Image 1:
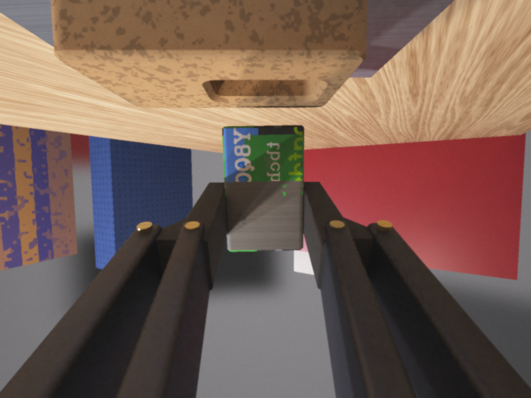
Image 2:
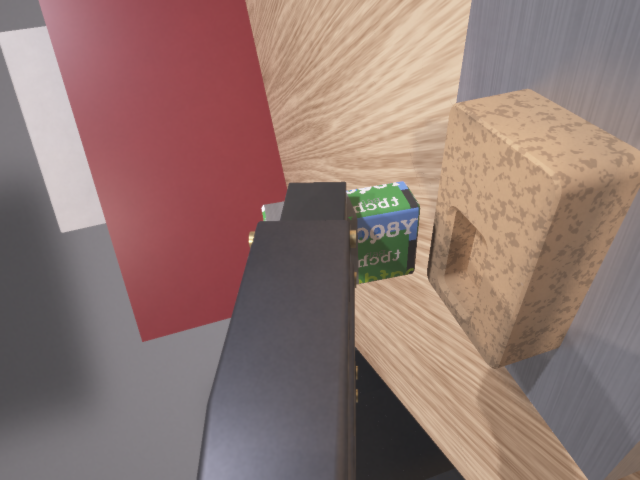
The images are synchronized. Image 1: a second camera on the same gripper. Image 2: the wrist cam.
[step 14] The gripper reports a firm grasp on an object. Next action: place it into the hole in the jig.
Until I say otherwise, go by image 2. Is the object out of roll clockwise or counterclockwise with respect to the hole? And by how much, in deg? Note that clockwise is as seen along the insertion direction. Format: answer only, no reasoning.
counterclockwise, 1.0°

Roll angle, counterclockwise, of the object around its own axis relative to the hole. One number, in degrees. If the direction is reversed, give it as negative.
1.0

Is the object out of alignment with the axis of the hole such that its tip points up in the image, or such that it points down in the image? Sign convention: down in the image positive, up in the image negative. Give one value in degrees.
4.3

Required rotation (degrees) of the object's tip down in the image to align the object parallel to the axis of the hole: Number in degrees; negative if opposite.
-4.3

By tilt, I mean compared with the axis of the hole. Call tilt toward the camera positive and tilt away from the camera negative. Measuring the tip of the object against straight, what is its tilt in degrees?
+5.0°

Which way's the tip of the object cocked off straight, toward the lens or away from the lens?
Toward

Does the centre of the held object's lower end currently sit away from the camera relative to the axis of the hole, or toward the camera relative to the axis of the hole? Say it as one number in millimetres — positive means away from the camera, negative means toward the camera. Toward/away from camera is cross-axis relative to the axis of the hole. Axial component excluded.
17

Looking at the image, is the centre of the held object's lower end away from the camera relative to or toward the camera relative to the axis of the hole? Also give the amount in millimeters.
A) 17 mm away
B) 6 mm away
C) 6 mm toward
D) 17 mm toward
A
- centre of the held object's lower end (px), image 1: [263, 127]
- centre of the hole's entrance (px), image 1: [264, 92]
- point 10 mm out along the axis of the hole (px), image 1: [264, 121]
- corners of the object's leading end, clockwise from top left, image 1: [223, 126], [302, 124], [297, 127], [228, 129]
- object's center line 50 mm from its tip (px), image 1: [265, 232]
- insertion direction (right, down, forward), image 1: [-0.01, -1.00, -0.07]
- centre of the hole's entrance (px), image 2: [459, 265]
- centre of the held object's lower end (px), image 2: [409, 228]
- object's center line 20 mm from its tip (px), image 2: [361, 237]
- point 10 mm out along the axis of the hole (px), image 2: [434, 272]
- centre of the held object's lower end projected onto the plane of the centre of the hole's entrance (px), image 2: [426, 224]
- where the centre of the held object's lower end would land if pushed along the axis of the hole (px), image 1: [262, 110]

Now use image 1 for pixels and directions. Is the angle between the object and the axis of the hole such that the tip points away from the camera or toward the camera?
toward

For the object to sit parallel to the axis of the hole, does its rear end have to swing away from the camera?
no
